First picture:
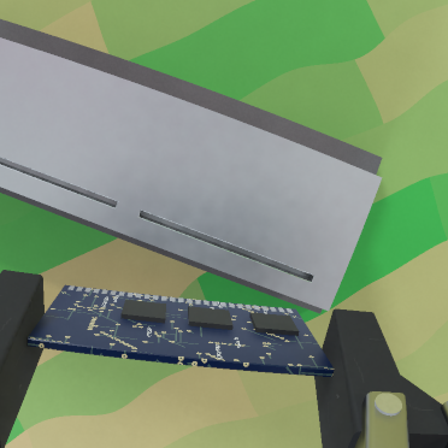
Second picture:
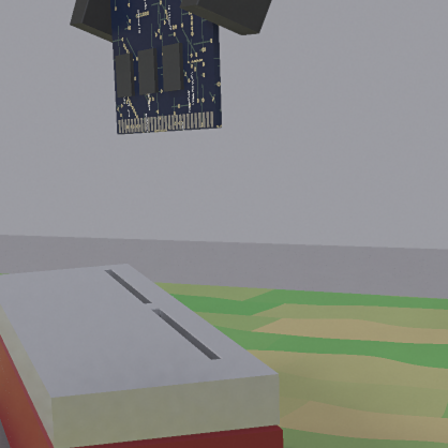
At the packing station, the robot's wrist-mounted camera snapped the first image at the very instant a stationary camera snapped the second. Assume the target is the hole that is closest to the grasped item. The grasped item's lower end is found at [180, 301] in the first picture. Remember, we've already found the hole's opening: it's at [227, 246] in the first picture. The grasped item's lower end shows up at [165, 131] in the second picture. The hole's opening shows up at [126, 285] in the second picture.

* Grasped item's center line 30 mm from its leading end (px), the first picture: [181, 343]
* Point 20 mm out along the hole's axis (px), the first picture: [230, 258]
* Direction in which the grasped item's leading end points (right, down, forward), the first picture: [0.06, -0.13, 0.99]
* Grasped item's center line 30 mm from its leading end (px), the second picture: [160, 11]
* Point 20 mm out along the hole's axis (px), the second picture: [123, 212]
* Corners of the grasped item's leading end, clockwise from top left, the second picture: [118, 134], [214, 128], [220, 128], [123, 134]
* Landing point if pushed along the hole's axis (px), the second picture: [171, 287]
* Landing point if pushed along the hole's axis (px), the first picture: [186, 268]
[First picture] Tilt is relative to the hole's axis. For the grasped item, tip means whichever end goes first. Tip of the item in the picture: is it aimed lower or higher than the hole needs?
higher
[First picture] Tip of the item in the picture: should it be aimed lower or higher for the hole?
lower
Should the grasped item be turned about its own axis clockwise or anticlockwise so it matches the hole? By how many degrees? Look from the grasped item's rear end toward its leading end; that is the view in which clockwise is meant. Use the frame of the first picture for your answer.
Clockwise, 14 degrees
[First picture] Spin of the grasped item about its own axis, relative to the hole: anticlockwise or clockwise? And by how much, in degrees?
Anticlockwise, 14 degrees
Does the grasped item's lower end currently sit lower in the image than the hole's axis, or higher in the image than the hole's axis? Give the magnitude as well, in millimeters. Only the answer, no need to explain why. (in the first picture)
Lower, 7 mm
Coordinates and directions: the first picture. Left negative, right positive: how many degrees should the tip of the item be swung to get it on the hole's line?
3°
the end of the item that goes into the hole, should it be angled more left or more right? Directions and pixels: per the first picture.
right
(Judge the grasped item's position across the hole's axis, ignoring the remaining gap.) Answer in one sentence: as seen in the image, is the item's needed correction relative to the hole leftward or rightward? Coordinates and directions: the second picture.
Its needed correction is leftward.
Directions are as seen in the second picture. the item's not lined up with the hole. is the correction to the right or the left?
to the left
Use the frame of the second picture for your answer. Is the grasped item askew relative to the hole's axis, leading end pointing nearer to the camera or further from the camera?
Nearer
